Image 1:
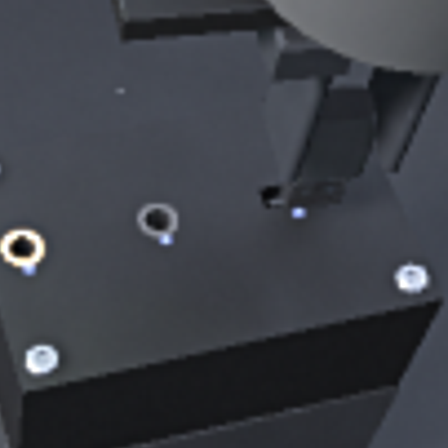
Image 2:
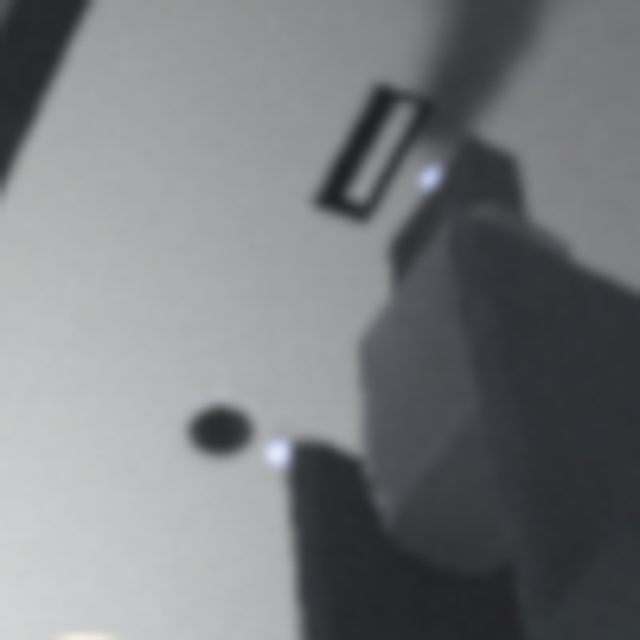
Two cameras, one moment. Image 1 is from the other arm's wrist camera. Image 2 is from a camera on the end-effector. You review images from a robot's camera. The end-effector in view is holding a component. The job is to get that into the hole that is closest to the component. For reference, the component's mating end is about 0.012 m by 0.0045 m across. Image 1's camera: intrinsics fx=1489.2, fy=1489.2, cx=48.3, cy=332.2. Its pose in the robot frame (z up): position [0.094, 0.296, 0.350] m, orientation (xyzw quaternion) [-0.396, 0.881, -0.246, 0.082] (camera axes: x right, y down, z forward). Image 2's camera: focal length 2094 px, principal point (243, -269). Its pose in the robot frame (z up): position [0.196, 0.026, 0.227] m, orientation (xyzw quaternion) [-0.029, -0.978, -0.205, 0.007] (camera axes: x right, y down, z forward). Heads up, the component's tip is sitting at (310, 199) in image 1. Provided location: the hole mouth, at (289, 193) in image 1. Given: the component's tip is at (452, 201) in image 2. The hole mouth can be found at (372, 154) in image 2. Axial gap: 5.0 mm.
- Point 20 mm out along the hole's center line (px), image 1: (308, 136)
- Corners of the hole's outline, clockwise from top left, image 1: (257, 189), (312, 178), (321, 197), (266, 208)
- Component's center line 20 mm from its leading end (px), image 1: (328, 137)
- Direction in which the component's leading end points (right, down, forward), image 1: [-0.03, 0.53, 0.85]
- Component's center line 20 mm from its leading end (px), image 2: (475, 379)
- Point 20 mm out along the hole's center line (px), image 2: (395, 324)
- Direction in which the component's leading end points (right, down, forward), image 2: [0.01, -0.39, 0.92]
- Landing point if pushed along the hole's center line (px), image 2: (444, 162)
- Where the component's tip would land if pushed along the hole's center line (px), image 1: (305, 212)
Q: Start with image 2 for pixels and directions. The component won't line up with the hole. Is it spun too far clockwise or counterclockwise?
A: It's spun 6° too far clockwise.
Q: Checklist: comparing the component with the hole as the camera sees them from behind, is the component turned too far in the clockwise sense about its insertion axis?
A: Yes
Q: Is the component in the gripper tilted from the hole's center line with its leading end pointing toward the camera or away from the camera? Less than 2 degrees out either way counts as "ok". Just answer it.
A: ok
